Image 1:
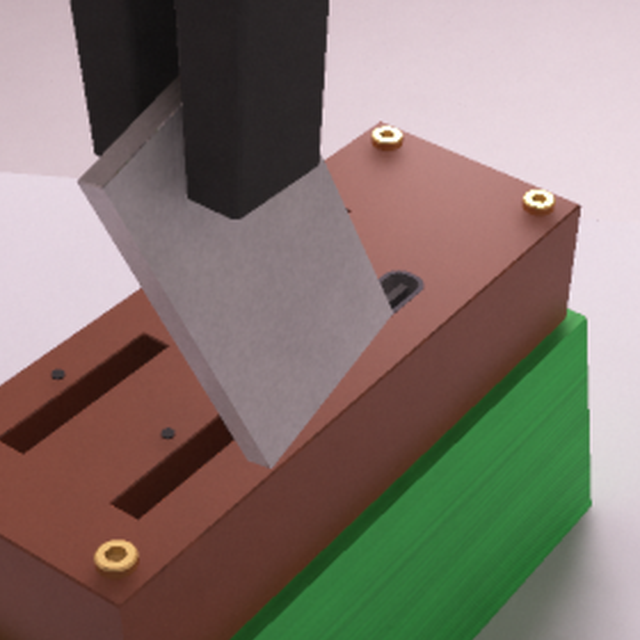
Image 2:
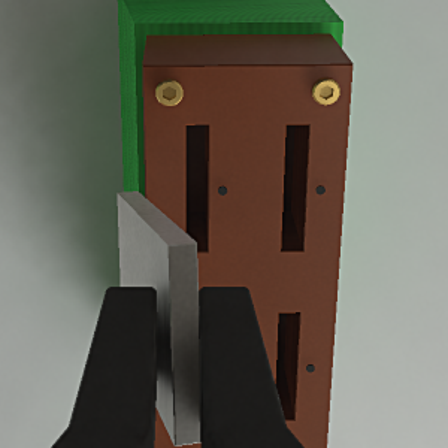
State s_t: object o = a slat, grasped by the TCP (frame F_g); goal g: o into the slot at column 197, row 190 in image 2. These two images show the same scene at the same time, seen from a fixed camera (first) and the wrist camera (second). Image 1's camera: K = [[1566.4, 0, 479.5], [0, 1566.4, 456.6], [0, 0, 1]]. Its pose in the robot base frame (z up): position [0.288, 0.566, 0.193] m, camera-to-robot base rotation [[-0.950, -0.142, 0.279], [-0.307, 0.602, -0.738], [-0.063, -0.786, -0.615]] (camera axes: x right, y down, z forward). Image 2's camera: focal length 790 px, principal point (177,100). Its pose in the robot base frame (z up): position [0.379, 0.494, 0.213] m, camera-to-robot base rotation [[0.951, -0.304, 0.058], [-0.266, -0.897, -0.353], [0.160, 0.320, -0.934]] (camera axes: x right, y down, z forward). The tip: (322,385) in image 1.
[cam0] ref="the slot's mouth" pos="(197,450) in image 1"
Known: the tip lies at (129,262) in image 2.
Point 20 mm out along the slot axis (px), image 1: (190,339)
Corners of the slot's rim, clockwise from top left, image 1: (110,503), (252,388), (278,402), (137,518)
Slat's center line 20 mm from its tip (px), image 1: (268,282)
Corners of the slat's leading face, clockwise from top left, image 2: (116,192), (137,191), (142,332), (122,334)
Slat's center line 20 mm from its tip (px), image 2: (148,289)
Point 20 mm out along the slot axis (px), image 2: (199,235)
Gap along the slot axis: 12.4 mm
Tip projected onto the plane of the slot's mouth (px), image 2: (133,233)
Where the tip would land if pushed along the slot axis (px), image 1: (322,452)
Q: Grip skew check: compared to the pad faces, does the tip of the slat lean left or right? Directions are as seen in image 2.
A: Left
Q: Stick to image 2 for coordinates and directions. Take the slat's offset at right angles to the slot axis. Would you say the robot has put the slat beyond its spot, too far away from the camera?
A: Yes
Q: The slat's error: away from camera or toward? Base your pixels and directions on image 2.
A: Away from the camera.
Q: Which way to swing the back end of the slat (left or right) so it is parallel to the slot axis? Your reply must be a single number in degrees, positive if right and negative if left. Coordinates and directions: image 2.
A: -12
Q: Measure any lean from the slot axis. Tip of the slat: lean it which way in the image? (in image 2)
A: Right
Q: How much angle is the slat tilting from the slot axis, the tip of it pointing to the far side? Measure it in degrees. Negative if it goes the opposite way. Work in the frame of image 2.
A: +17
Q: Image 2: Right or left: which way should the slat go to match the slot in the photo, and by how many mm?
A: Right, 13.6 mm
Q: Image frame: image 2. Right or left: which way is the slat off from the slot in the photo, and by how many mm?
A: Left, 13.6 mm
